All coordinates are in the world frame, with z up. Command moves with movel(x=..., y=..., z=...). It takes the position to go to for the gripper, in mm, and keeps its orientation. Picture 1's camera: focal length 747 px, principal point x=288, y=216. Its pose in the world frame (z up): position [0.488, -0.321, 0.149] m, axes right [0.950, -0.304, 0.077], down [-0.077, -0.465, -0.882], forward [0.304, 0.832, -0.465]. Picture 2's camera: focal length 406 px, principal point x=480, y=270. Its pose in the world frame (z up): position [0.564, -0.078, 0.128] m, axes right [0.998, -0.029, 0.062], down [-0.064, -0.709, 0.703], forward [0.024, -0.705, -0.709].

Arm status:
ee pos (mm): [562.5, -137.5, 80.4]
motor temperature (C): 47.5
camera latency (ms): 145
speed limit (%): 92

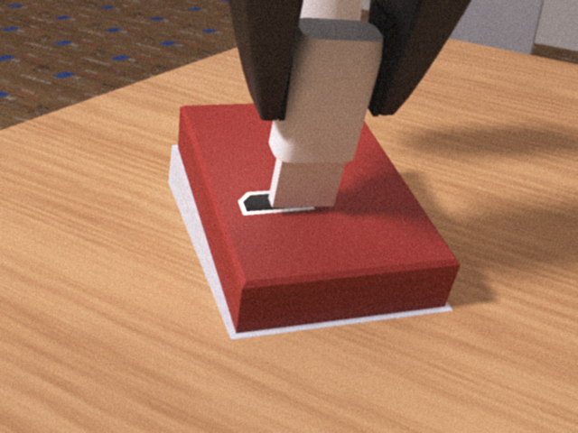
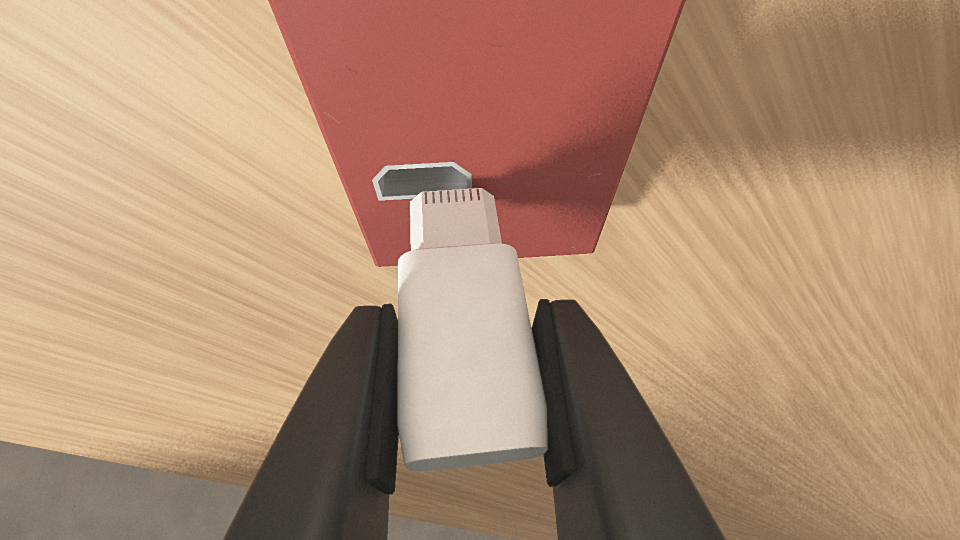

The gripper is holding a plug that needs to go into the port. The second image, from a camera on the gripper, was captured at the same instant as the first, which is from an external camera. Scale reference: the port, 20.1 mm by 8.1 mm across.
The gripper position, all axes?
[562.5, -137.5, 80.4]
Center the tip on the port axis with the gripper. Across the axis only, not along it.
movel(x=556.1, y=-133.9, z=81.1)
